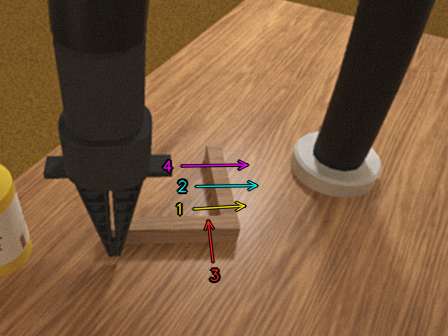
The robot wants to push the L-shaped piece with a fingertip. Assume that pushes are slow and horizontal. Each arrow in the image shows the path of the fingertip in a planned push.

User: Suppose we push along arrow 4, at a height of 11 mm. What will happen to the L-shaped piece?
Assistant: It slides, and turns clockwise by about 30° (seen from above).
